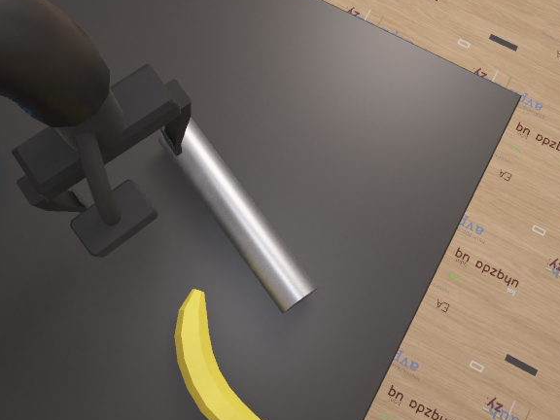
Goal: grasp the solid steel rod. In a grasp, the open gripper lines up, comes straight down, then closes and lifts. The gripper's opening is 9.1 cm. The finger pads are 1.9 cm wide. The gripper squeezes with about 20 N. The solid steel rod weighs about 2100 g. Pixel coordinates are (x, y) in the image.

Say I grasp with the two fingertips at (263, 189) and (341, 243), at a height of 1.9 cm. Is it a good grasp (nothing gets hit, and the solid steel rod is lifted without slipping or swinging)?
No
